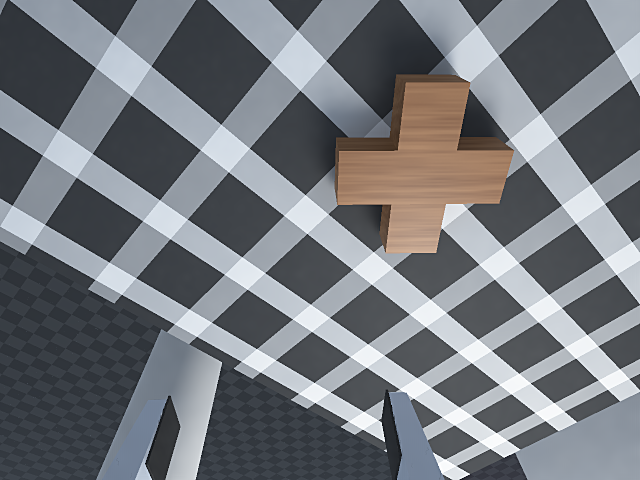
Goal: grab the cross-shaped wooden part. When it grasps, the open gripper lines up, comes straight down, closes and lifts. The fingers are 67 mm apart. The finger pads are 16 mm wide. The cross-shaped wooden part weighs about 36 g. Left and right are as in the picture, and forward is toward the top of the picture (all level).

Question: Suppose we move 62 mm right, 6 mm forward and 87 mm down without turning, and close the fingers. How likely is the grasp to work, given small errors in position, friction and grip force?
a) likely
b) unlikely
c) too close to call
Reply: a
